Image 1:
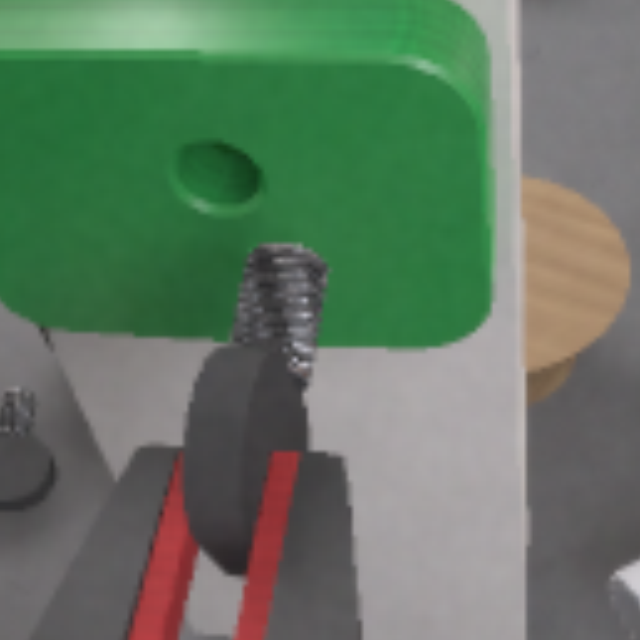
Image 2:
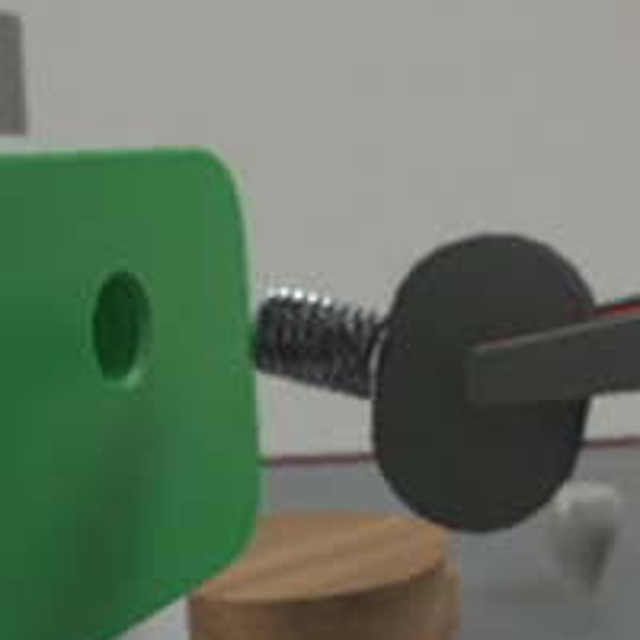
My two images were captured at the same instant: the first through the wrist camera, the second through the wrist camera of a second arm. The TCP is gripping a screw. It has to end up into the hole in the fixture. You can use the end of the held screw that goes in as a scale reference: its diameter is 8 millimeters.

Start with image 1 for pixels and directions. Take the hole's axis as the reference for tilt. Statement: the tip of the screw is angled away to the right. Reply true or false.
false
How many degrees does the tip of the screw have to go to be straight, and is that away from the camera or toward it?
14°, away from the camera
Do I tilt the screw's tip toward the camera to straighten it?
No.
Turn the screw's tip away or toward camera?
away
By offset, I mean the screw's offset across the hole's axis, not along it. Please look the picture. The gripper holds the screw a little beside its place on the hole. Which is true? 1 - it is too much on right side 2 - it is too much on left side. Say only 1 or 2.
1
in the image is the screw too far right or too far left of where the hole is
too far right
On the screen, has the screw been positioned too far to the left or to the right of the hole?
It has been positioned too far to the right.
